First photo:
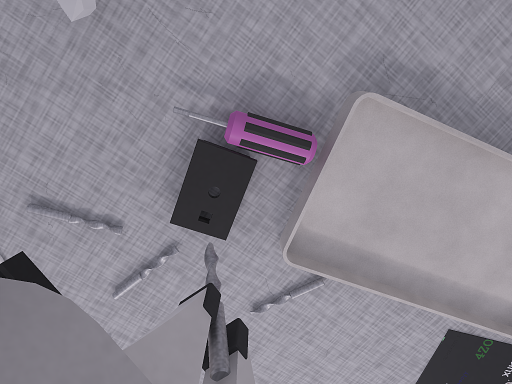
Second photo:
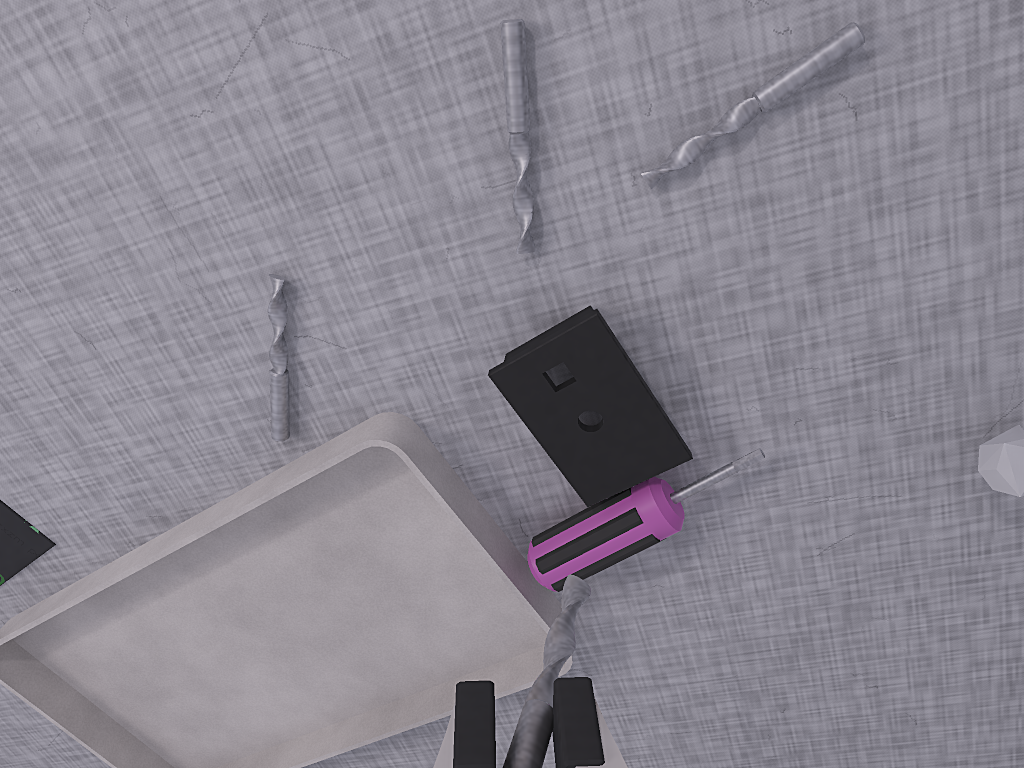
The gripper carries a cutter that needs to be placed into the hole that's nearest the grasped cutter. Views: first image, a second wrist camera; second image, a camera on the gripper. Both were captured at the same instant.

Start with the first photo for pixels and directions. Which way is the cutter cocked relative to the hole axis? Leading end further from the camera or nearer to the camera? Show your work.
If it were straight, the cutter would be seen about 29° from end-on
It's seen about 38° from end-on
Its tail end leans 38 - 29 = 9° further from the camera, so its leading end points nearer to the camera
So: Nearer
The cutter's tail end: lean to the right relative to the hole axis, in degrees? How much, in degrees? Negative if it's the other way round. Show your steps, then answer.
Leading end at (210, 247)
50 mm back along its center line: (217, 342)
If it were straight, that would be at (201, 323)
The difference has a component of 19.1 px to the right
At about 3.08 px/mm, that's 19.1 / 3.08 = 6.2 mm
Its tail end leans asin(6.2 / 50) = 7° that way, so its leading end points to the left
So: 7
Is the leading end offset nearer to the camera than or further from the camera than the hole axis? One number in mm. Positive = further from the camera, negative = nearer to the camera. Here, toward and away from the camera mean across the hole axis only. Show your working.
The first photo: leading end at (210, 247), hole at (214, 192)
The second photo: leading end at (579, 583), hole at (590, 421)
Let g be the gap along the axis, d the offset away from the first photo's camera, and s the offset to the right in the first photo
s ≈ 2.0 mm
In the first photo it looks 25.2 mm out along the axis: 0.34 g + 0.94 d - 0.01 s = 25.2
In the second photo it looks 36.9 mm out along the axis: 0.52 g - 0.62 d + 0.58 s = 36.9
Solving: g = 70.4 mm, d = 1.4 mm
So: 1.4
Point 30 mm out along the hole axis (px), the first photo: (211, 210)
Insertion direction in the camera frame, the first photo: [-0.07, -0.33, 0.94]
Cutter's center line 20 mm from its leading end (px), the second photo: (558, 650)
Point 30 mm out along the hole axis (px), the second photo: (590, 477)
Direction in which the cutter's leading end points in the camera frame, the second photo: [0.29, -0.44, 0.85]
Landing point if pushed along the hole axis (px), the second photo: (582, 422)
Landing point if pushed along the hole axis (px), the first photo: (217, 195)
